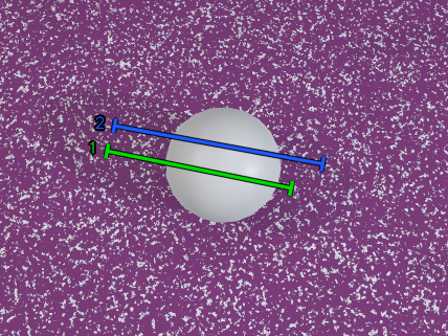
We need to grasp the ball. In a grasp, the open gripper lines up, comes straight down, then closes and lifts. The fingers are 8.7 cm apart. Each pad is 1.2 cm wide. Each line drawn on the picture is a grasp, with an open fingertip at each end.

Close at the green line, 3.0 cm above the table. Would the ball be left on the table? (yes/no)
no
